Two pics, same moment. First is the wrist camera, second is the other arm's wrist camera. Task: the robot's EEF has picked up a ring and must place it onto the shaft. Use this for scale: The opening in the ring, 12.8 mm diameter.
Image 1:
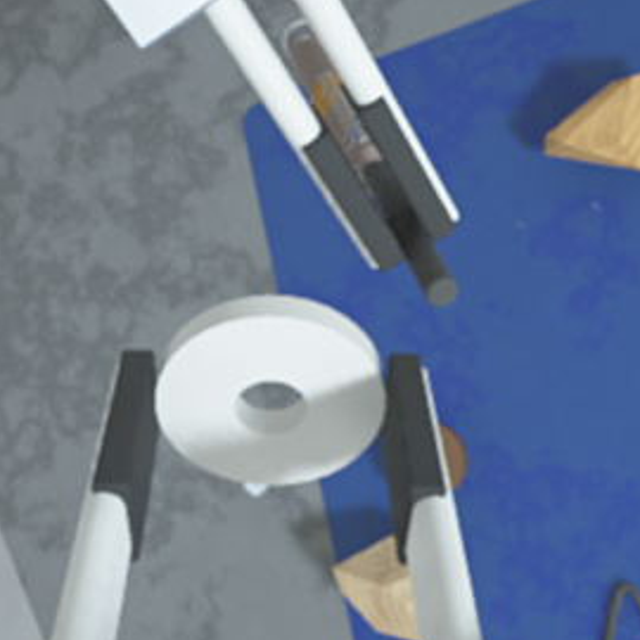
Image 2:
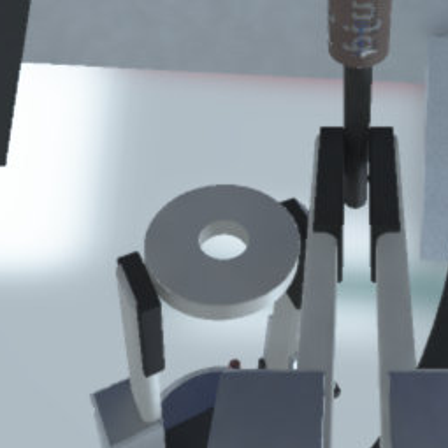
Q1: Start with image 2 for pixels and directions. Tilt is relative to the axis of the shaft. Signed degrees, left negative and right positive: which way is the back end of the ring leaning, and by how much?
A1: -9°

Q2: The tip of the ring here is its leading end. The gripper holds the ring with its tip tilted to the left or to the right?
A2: The tip is tilted to the right.

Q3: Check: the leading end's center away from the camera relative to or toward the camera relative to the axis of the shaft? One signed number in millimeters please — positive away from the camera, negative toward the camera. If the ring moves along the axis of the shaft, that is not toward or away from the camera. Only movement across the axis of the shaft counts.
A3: -2

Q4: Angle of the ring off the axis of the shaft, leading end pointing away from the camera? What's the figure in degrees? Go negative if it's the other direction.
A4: 3

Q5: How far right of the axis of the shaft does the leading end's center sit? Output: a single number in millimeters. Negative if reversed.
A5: -35

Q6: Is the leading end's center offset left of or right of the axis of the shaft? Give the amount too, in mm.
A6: left, 35 mm
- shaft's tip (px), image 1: [442, 294]
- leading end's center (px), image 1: [271, 384]
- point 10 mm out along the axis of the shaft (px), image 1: [460, 327]
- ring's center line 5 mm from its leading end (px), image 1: [270, 403]
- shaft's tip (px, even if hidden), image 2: [354, 200]
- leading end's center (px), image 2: [224, 239]
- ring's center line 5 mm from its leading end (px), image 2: [223, 251]
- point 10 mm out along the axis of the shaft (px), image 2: [354, 223]
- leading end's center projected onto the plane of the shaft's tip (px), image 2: [220, 222]
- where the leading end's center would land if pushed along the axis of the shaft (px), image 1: [265, 359]

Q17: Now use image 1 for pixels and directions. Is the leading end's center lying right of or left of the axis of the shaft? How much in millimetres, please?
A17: left, 35 mm

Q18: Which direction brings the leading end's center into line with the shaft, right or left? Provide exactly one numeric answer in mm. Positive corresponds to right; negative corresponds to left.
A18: 35
